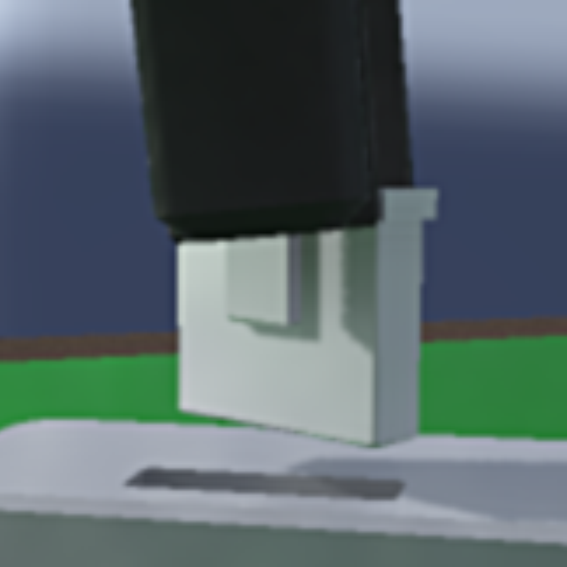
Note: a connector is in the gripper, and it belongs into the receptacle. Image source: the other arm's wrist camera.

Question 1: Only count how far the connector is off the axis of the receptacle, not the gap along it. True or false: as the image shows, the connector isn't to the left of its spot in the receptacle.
True
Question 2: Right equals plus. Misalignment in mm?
2.2 mm
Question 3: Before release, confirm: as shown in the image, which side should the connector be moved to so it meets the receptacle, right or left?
Left
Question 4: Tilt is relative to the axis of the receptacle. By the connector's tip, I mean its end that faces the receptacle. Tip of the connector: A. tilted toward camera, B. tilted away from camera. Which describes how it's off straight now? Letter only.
A
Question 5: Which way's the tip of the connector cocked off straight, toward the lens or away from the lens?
Toward
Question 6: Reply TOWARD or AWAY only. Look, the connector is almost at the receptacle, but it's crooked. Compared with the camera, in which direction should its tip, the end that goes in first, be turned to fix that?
AWAY
